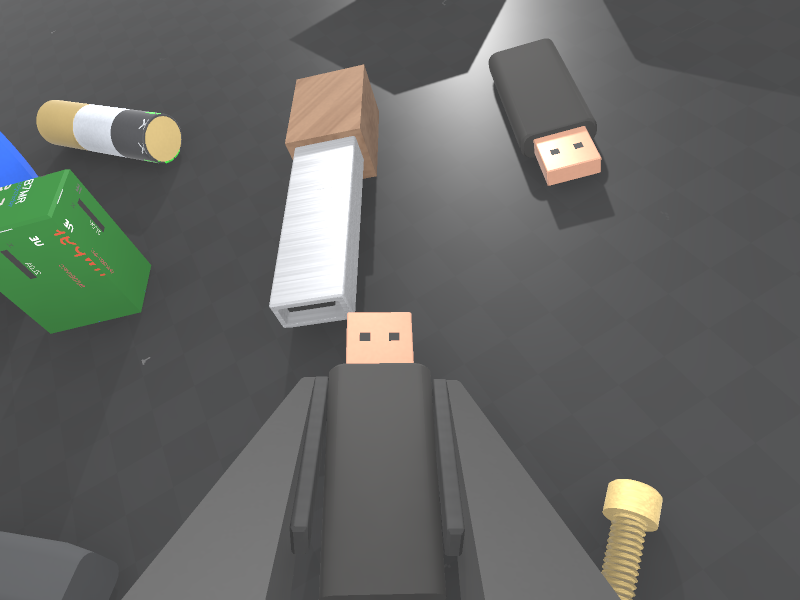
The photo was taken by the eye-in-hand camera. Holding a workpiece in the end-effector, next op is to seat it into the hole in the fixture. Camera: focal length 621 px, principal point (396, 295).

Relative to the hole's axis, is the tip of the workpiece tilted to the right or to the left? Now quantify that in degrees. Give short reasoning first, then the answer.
Tip at (379, 318)
30 mm back along its center line: (381, 470)
If it were straight, that would be at (375, 470)
The difference has a component of 6.0 px to the right
At about 6.23 px/mm, that's 6.0 / 6.23 = 1.0 mm
Its tail end leans asin(1.0 / 30) = 2° that way, so its tip points to the left
Final answer: 2 degrees left
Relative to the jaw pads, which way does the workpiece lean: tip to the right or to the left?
left
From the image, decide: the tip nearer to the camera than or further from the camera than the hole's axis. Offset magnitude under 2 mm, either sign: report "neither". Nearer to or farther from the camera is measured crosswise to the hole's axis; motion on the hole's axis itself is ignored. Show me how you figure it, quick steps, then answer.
Tip at (379, 318), hole at (312, 312)
Gap along the axis ≈ 4.0 mm
Pushed straight in, it lands at (379, 301)
Its miss has a component of 15.3 px nearer to the camera
Scale that way ≈ 3.06 px/mm
Offset = 15.3 / 3.06 = 5.0 mm
Final answer: nearer
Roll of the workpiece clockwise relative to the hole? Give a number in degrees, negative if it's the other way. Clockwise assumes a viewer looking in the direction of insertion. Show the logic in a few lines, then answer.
Across its tip, its midline runs from (347, 318) to (410, 318)
Matched to the hole, that would run from (348, 323) to (409, 313)
So it's rolled about 16° clockwise
Final answer: 16
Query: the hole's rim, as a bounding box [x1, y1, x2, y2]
[277, 300, 346, 324]
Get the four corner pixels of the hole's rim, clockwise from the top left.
(277, 309), (338, 300), (346, 315), (287, 324)
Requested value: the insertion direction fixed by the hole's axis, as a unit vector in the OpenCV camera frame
[0.00, -0.79, 0.62]
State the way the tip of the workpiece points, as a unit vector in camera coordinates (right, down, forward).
[-0.03, -0.79, 0.62]
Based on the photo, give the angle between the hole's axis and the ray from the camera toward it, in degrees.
54
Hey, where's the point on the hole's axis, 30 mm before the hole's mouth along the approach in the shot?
(296, 455)
